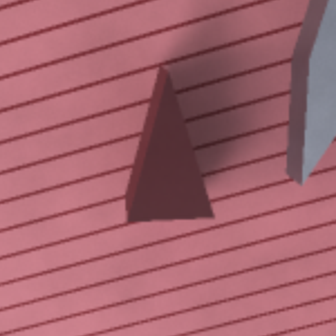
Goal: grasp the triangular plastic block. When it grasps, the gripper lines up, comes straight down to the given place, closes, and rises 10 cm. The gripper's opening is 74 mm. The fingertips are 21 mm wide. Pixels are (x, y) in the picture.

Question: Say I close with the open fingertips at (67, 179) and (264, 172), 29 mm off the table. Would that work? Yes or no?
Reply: Yes
